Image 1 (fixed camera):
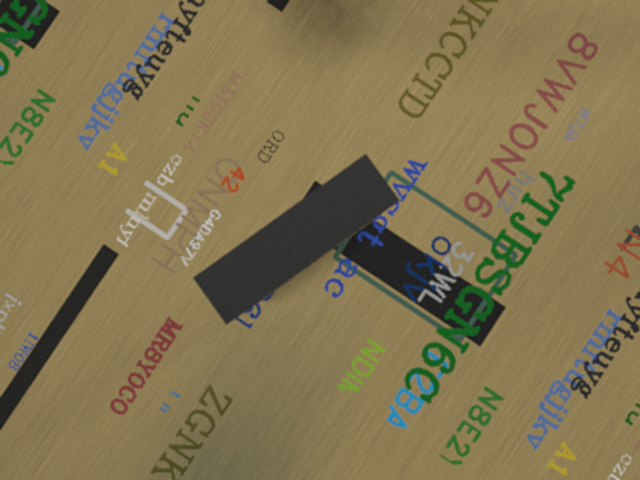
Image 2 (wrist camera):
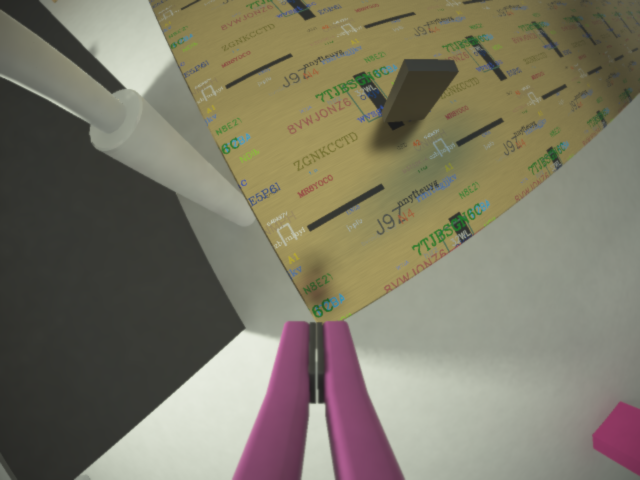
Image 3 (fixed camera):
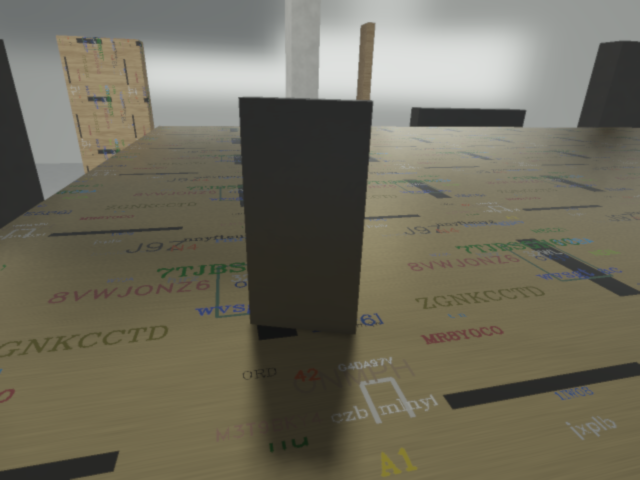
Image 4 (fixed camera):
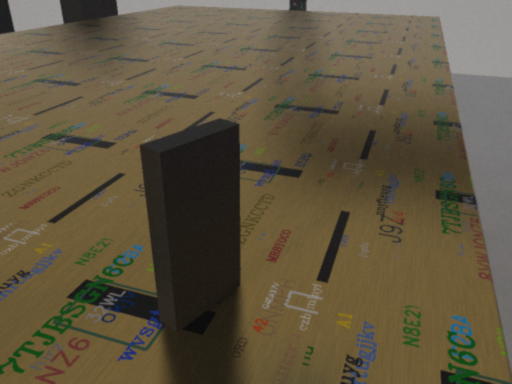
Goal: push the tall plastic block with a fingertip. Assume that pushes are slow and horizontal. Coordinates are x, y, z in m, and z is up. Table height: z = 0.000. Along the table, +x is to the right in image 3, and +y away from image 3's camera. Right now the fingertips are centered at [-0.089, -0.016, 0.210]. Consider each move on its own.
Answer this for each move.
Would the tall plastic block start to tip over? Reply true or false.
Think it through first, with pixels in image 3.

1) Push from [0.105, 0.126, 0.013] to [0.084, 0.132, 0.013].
Center of mass: [305, 222]
Path: [394, 315] to [346, 307]
The push is 0.013 m up, and the edge of the base is 0.026 m past the center of mass.
Tipping takes table friction over about 2.0, and most tables have less.
Answer: false

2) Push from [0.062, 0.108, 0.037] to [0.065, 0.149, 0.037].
Center of mass: [305, 222]
Path: [295, 285] to [308, 243]
The push is 0.037 m up, and the edge of the base is 0.007 m past the center of mass.
Tipping takes table friction over about 0.2, and most tables have more.
Answer: true

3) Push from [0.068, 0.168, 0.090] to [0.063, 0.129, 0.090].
Center of mass: [305, 222]
Path: [315, 123] to [301, 132]
The push is 0.090 m up, and the edge of the base is 0.007 m past the center of mass.
Tipping takes table friction over about 0.1, and most tables have more.
Answer: true
